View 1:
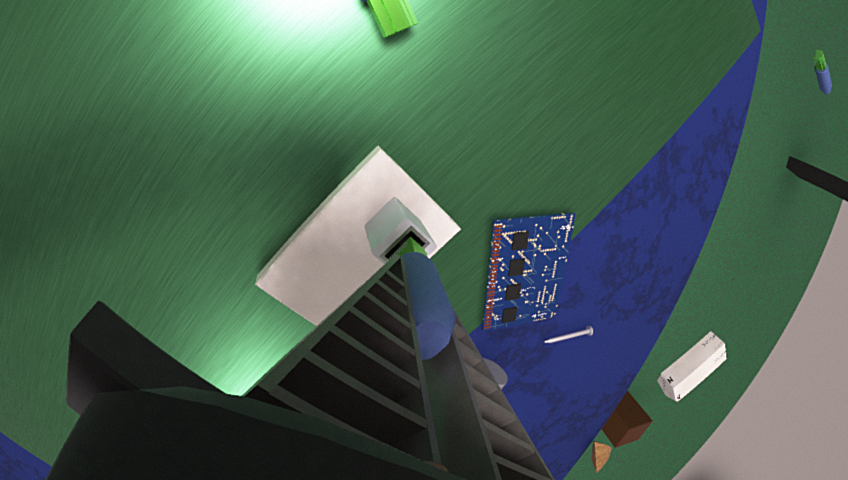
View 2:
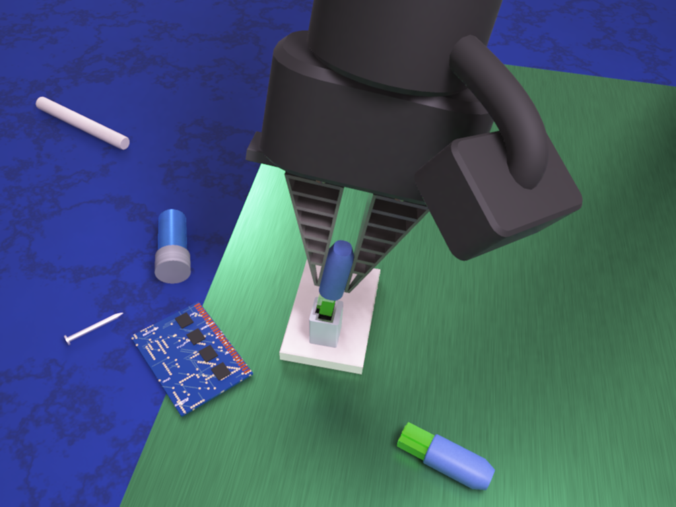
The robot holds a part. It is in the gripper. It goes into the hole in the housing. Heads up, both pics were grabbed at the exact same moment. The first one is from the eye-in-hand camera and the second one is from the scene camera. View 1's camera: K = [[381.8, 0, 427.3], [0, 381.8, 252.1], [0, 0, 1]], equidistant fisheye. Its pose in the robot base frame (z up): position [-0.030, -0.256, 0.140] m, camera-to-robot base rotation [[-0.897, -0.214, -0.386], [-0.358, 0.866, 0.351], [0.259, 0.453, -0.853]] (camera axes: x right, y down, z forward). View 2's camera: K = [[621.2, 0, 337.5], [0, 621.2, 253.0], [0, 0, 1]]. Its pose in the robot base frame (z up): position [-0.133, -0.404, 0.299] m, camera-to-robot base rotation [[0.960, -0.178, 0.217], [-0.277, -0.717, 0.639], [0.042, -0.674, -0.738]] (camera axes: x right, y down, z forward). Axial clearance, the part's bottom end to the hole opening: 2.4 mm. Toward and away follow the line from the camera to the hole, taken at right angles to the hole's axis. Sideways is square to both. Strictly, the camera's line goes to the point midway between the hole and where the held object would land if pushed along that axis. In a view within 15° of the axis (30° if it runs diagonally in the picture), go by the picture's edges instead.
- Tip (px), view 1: (404, 255)
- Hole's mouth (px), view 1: (404, 249)
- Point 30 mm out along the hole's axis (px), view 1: (428, 300)
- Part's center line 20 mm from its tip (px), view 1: (412, 283)
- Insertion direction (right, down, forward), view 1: [-0.26, -0.45, 0.85]
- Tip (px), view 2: (326, 306)
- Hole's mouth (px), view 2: (326, 310)
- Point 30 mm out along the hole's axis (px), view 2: (328, 274)
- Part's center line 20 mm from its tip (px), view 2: (333, 283)
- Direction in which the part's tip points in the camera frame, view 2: [-0.18, 0.66, 0.73]
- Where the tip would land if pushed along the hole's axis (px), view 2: (326, 309)
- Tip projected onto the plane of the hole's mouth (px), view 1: (403, 251)

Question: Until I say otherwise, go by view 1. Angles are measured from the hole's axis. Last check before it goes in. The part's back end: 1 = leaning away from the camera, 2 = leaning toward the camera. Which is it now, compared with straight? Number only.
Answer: 2

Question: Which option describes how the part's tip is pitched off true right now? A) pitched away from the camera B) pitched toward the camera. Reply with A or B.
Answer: A

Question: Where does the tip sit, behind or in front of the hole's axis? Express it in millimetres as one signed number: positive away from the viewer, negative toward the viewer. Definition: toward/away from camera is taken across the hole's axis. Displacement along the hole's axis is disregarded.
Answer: +0.5

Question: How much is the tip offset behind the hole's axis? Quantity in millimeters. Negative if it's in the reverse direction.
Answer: +0.5

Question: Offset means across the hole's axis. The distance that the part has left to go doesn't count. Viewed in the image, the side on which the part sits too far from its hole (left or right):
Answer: Left

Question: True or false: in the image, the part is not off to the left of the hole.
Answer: False

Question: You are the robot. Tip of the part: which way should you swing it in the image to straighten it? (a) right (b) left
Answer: b

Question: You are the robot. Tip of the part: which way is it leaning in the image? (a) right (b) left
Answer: a
